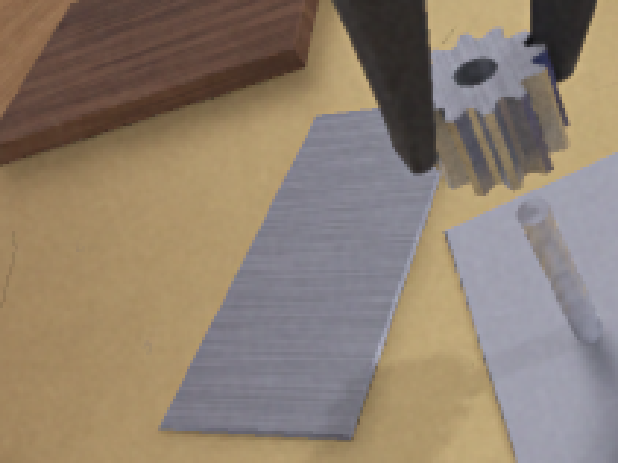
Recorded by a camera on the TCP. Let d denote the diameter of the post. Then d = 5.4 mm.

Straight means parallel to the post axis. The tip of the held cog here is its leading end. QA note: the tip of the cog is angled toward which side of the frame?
Left
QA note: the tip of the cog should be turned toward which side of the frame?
Right
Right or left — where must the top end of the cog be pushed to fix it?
It must be pushed to the left.
